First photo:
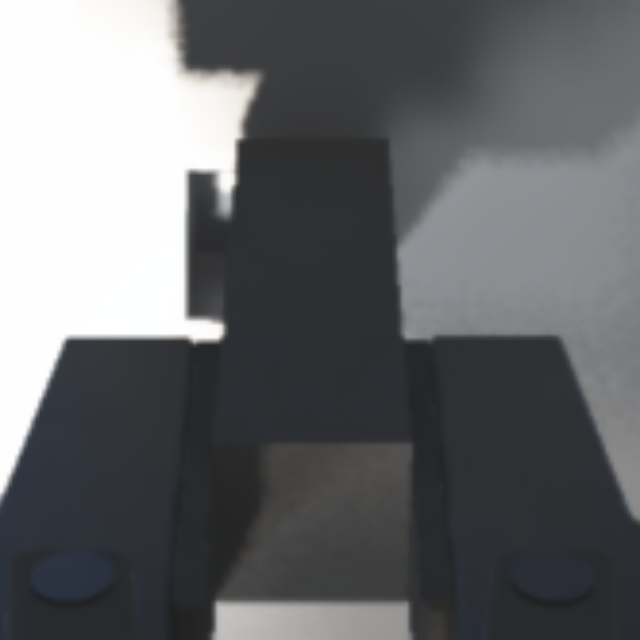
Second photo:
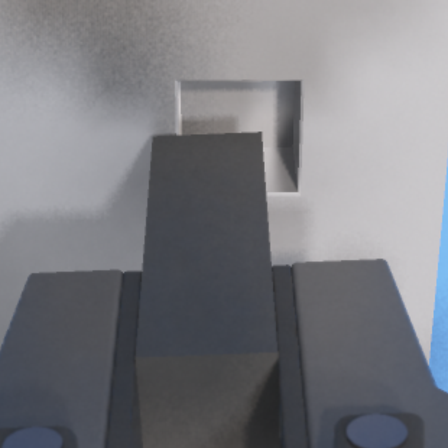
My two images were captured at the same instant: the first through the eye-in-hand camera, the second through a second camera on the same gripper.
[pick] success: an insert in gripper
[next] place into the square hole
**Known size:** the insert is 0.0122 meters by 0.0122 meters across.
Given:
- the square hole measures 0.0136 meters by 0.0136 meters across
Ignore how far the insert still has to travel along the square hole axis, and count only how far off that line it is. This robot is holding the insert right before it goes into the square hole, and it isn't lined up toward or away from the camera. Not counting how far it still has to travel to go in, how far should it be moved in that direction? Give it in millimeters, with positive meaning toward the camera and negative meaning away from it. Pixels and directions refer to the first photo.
-4.7 mm
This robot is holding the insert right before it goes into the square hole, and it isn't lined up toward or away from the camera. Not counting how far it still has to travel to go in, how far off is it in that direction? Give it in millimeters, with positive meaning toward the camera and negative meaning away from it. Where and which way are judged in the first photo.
+4.7 mm
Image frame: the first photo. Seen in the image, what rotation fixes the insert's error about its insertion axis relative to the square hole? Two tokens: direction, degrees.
clockwise 2
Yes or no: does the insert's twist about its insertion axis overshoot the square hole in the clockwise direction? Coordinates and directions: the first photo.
No
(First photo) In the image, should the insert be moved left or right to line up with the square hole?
Left
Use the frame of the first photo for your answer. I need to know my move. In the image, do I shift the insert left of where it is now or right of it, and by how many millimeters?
Left of it, 3.4 mm
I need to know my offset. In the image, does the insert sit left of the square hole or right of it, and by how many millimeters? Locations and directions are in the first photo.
Right of it, 3.4 mm
